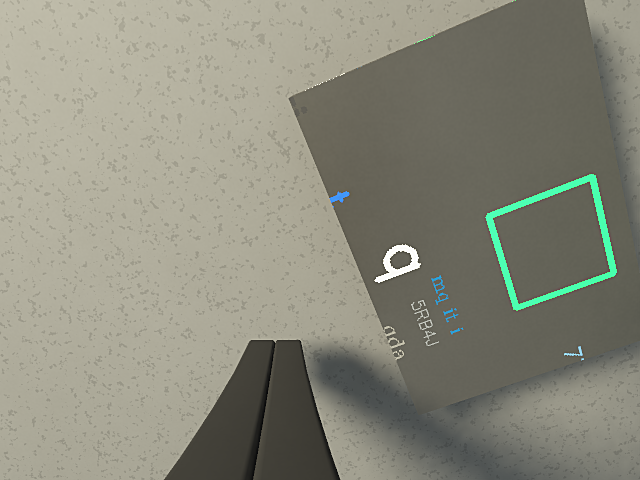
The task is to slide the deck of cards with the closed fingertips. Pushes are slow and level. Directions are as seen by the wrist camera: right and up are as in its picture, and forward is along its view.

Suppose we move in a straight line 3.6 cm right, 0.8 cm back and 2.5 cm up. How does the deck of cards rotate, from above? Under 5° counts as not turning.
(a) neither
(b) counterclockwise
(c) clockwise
a

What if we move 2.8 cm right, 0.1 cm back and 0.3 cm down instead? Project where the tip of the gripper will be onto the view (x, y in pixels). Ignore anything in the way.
(385, 368)

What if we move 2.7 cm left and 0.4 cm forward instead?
(174, 354)

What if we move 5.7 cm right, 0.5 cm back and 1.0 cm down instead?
(507, 403)
